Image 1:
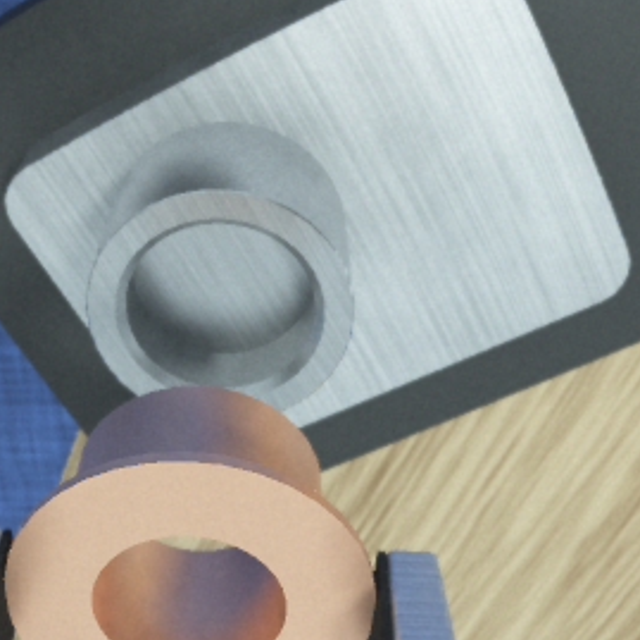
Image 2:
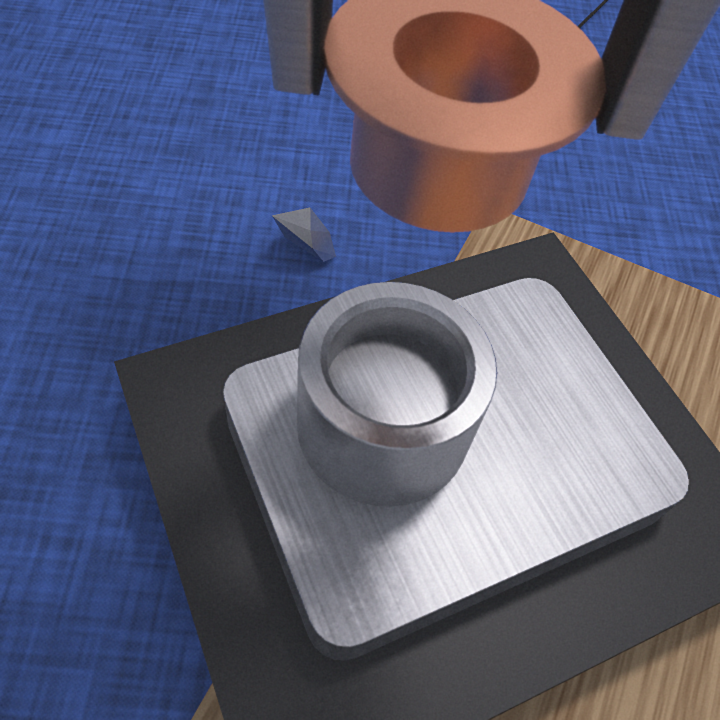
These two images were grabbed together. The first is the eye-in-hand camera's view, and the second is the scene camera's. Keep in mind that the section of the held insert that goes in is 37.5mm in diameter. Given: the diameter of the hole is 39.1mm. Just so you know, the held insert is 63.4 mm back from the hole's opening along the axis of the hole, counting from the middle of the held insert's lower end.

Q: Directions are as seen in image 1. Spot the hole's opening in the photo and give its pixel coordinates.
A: (219, 314)

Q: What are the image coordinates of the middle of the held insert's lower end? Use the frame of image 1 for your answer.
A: (198, 487)

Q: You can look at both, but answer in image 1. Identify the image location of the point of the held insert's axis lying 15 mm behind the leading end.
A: (193, 554)

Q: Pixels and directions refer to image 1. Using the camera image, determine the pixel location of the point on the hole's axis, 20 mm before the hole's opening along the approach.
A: (214, 367)

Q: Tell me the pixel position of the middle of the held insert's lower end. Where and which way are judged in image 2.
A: (439, 164)

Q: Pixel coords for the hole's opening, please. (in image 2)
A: (398, 358)

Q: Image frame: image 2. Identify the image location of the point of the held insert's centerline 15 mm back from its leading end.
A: (454, 104)

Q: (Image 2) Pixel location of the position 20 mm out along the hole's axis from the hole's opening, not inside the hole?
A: (408, 315)

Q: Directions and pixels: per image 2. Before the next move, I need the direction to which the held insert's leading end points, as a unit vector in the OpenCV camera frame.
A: [-0.09, 0.54, 0.84]

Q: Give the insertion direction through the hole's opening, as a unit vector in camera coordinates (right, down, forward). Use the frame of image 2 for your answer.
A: [-0.08, 0.55, 0.83]

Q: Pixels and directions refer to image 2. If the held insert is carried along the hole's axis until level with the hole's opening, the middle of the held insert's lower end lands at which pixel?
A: (400, 339)

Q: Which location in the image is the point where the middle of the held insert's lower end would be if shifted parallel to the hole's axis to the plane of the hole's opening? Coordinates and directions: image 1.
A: (220, 285)

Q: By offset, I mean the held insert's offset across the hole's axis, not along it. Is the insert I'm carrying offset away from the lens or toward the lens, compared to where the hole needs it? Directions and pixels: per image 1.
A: It's offset toward the lens.

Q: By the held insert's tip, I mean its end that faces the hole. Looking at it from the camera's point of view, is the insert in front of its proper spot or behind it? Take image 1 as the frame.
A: front
